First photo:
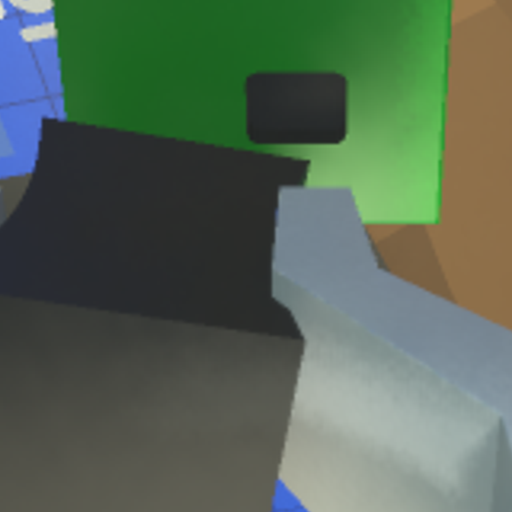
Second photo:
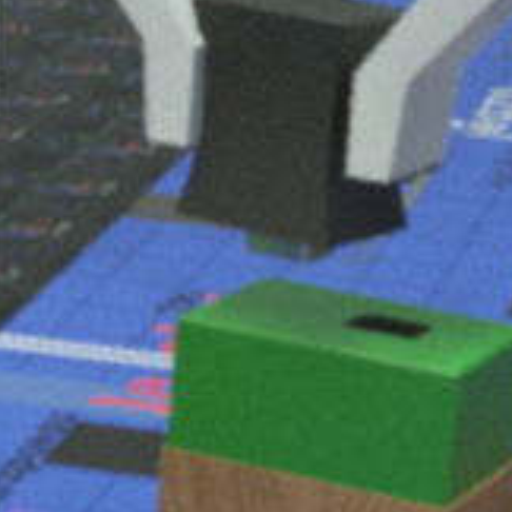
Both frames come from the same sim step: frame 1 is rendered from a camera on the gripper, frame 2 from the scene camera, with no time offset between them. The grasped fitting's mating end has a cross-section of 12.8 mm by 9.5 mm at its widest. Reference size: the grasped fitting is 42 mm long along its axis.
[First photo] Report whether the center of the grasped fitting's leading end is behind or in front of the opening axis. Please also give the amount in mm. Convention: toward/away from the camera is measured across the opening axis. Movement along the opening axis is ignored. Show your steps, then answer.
The first photo: tip at [172, 209], opening at [296, 109]
The second photo: tip at [289, 253], opening at [388, 326]
Let g be the gap along the axis, d the offset away from the first photo's camera, and s the offset to the right in the first photo
s ≈ -12.9 mm
In the first photo it looks 13.4 mm out along the axis: 0.34 g + 0.93 d + 0.14 s = 13.4
In the second photo it looks 10.6 mm out along the axis: 0.96 g - 0.22 d - 0.15 s = 10.6
Solving: g = 11.8 mm, d = 12.0 mm
Answer: 12.0 mm behind
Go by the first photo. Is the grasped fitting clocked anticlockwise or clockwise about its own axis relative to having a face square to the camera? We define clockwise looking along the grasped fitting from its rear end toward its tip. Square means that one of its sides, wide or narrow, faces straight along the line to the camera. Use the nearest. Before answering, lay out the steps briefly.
Across its tip, its midline runs from [124, 201] to [221, 216]
Square to the camera, that would run from [125, 194] to [219, 223]
So it's rolled about 10° anticlockwise
Answer: anticlockwise
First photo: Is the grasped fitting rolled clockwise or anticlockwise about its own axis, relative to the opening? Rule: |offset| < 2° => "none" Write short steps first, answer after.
Across its tip, its midline runs from [124, 201] to [221, 216]
Matched to the opening, that would run from [124, 209] to [221, 209]
So it's rolled about 10° clockwise
Answer: clockwise
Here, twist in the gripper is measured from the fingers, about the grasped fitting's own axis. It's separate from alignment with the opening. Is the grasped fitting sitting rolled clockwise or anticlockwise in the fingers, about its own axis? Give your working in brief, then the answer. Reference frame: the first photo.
Across its tip, its midline runs from [124, 201] to [221, 216]
Square in the fingers, that would run from [124, 209] to [221, 209]
So it's rolled about 10° clockwise
Answer: clockwise
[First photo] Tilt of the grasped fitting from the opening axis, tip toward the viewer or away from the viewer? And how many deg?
0°
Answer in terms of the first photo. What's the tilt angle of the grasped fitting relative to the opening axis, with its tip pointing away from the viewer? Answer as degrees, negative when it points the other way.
0
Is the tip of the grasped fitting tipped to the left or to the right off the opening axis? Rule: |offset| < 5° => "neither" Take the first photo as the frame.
neither
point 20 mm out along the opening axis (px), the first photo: [292, 169]
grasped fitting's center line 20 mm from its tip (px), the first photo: [145, 293]
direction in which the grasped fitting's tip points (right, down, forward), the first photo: [0.00, -0.39, 0.92]
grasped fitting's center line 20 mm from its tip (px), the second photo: [298, 135]
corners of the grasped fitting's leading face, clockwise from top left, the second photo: [243, 250], [275, 241], [334, 256], [303, 265]
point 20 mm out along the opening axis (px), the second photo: [399, 210]
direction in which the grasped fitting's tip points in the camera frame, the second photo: [-0.09, 0.98, 0.20]
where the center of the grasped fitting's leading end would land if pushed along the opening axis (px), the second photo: [283, 321]
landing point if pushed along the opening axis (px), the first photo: [185, 171]
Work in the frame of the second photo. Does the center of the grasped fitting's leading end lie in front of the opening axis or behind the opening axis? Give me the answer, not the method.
in front
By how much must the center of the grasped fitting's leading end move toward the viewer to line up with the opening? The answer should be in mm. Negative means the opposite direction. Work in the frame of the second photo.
-2.2
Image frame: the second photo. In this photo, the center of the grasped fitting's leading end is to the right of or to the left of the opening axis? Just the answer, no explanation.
left
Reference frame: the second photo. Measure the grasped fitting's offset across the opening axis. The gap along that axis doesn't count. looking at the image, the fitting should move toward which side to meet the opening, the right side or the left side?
the right side
